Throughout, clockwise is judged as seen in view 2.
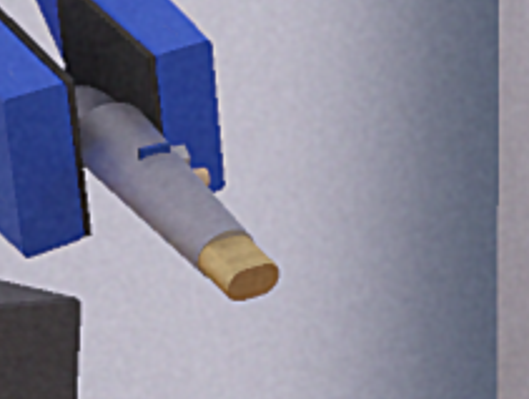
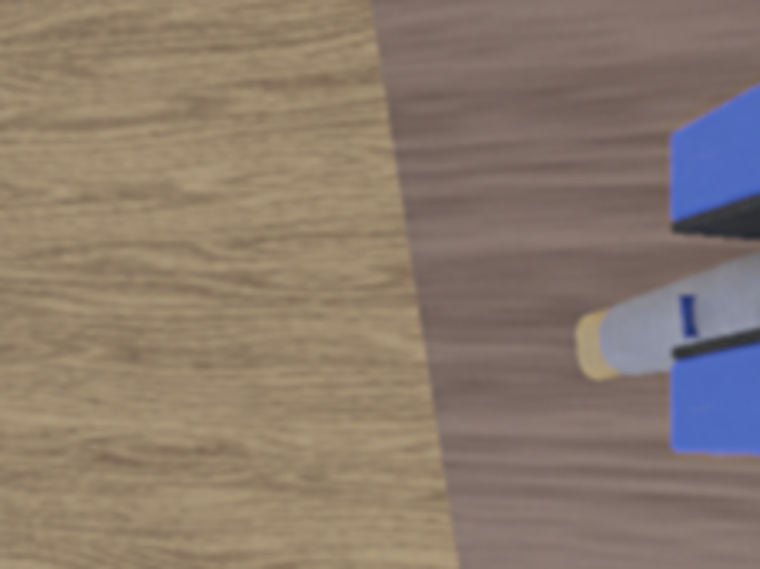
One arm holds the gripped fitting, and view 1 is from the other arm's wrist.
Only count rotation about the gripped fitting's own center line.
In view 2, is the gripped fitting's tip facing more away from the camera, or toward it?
Away
